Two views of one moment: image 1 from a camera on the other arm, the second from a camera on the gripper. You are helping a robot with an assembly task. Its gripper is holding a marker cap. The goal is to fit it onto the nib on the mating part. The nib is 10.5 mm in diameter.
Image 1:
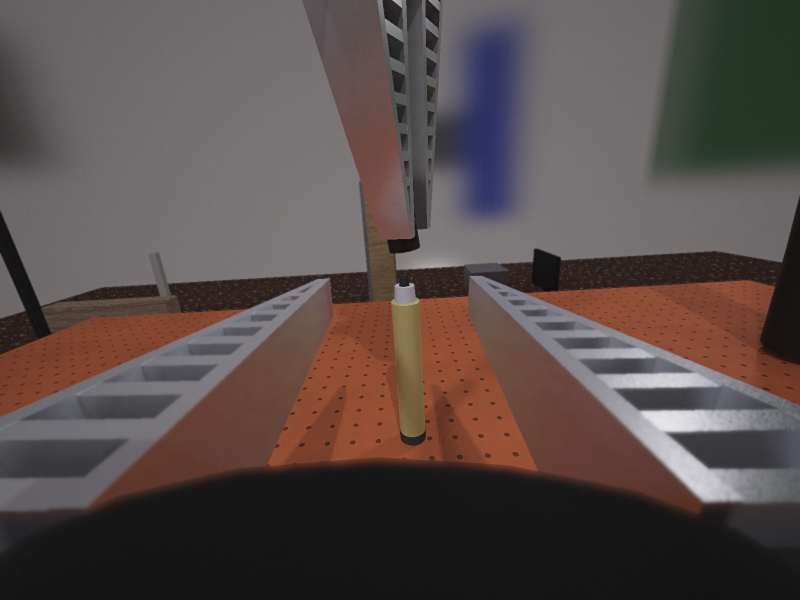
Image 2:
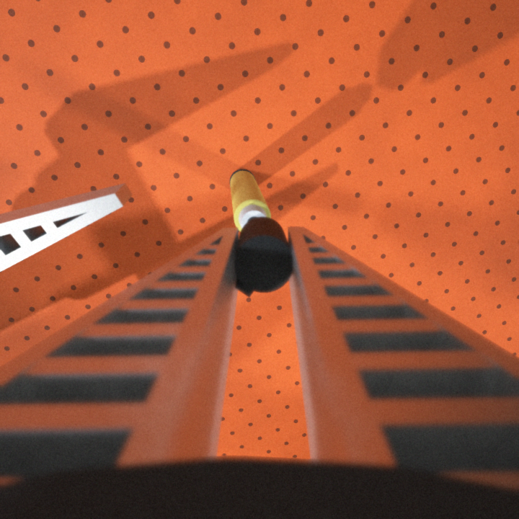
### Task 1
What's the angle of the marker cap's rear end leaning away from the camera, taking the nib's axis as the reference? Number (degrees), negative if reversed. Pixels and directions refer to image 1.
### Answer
-1
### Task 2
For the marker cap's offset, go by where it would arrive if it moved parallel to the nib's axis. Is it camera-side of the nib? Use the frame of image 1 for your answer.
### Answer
No.
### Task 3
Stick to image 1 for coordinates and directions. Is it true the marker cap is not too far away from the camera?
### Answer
No
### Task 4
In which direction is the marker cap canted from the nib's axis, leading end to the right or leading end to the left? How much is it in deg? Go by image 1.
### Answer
Right, 7°
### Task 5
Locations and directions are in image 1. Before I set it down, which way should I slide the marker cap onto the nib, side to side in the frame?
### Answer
Left
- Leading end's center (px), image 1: [404, 249]
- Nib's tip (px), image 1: [403, 275]
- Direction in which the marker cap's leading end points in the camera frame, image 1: [0.18, 0.93, 0.32]
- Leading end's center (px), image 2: [262, 239]
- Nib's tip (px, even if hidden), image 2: [255, 227]
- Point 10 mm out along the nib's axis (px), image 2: [257, 235]
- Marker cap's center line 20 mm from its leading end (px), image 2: [263, 254]
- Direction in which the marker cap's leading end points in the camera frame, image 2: [-0.02, -0.24, 0.97]
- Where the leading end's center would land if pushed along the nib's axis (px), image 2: [259, 229]
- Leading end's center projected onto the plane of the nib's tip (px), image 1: [406, 274]
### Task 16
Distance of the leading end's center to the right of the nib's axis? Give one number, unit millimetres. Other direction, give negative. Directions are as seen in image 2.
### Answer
1.1
